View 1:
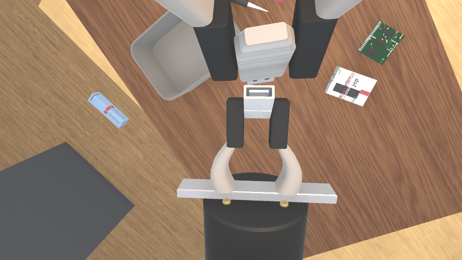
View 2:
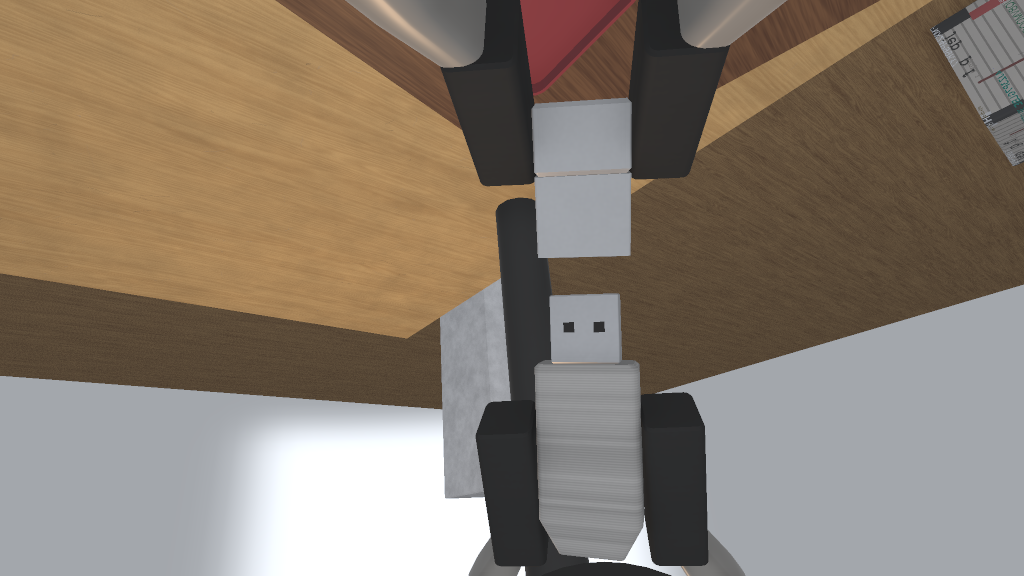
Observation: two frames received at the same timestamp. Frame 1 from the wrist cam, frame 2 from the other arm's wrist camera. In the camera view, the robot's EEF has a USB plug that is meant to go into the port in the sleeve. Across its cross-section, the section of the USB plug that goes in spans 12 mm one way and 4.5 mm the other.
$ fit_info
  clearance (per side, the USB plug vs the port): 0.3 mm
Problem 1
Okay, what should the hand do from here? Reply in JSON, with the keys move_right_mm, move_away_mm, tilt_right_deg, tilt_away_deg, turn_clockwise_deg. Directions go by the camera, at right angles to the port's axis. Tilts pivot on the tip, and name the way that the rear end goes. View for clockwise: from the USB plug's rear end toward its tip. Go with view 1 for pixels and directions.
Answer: {"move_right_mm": 0.2, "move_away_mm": -2.3, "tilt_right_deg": -1, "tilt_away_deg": 18, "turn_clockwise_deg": 9}
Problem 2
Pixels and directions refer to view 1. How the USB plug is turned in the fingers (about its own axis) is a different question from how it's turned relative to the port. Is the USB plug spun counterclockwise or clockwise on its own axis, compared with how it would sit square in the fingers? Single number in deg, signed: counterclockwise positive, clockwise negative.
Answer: 8
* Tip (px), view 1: [259, 78]
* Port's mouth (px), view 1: [259, 91]
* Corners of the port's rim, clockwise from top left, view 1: [246, 87], [271, 87], [272, 96], [246, 96]
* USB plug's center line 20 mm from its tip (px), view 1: [261, 64]
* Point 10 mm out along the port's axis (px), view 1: [260, 80]
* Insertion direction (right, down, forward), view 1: [0.06, 0.36, 0.93]
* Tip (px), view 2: [584, 294]
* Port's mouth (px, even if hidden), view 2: [583, 251]
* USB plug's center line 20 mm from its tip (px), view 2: [588, 407]
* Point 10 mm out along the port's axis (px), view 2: [584, 307]
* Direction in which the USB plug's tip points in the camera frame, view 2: [-0.03, -1.00, 0.02]
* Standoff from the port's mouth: 8.3 mm
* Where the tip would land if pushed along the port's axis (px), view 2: [583, 248]
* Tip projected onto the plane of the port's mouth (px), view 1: [259, 87]
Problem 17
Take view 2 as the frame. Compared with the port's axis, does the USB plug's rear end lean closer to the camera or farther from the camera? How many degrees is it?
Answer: 18° closer
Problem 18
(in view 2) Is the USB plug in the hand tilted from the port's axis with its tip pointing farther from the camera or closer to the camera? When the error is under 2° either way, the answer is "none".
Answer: Farther
